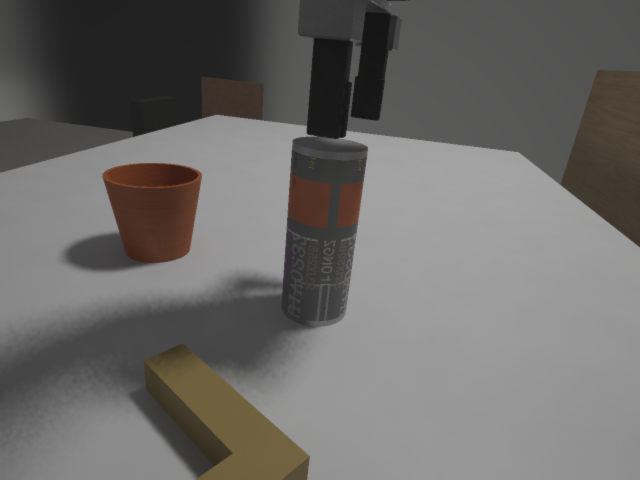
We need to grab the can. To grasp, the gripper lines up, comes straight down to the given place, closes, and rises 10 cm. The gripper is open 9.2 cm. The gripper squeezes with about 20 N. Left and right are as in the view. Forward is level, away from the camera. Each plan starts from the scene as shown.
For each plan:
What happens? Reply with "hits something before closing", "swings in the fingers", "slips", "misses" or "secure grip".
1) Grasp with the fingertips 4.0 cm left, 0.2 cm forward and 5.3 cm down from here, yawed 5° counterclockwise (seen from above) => slips
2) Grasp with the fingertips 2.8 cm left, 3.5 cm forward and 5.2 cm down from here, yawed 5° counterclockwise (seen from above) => hits something before closing
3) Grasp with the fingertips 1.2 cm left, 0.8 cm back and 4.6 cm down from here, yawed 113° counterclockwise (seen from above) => secure grip
